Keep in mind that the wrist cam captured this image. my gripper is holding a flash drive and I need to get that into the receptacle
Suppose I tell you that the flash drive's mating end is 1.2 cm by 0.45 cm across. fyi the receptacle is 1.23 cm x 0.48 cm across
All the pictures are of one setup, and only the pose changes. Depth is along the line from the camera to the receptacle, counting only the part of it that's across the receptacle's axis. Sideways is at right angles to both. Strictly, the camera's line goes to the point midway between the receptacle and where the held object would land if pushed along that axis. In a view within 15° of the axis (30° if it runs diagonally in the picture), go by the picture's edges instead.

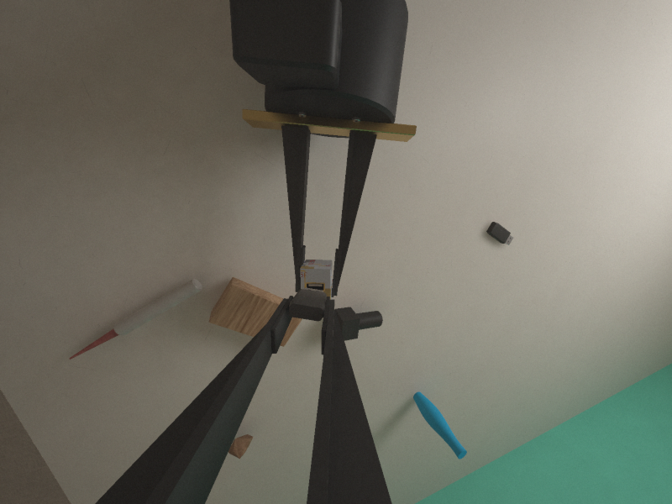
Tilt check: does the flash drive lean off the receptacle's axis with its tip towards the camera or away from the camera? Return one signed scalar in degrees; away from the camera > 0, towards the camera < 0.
10

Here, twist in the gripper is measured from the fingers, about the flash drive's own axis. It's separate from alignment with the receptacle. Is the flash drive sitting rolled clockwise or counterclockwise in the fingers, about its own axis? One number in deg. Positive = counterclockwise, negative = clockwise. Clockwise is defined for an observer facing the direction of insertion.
-9

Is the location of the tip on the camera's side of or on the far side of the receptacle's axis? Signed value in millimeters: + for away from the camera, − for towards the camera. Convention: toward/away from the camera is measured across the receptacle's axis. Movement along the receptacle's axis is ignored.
0

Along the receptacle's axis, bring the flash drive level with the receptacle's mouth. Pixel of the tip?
(315, 286)

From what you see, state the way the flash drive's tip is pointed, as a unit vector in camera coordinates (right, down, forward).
[-0.02, -0.02, 1.00]

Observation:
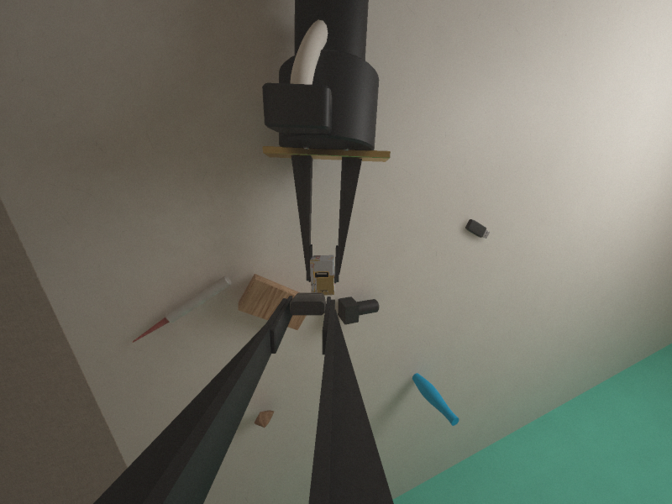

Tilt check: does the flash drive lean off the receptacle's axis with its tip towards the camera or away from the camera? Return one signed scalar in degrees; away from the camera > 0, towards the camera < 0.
14

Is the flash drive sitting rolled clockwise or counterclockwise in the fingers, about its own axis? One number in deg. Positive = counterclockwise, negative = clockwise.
1

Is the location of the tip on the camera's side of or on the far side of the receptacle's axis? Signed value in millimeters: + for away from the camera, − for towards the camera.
-1

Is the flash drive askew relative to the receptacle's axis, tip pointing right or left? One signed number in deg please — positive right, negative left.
-1

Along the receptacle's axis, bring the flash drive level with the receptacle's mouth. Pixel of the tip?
(319, 272)

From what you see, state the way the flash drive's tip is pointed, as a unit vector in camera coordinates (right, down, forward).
[-0.07, 0.07, 1.00]

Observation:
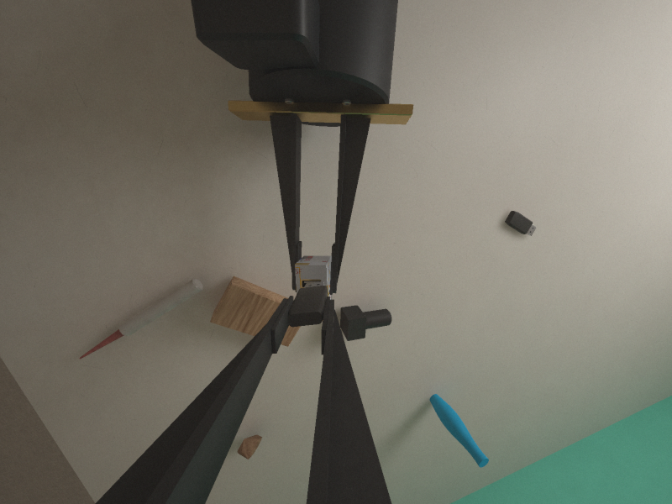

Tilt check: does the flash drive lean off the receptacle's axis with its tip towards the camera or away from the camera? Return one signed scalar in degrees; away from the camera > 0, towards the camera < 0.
2

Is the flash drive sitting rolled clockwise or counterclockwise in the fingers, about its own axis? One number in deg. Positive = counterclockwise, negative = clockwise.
8

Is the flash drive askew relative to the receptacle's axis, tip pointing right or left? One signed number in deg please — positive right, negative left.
-3

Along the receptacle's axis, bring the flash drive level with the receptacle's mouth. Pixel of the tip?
(316, 284)

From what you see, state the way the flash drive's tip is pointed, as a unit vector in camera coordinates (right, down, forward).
[0.02, -0.19, 0.98]
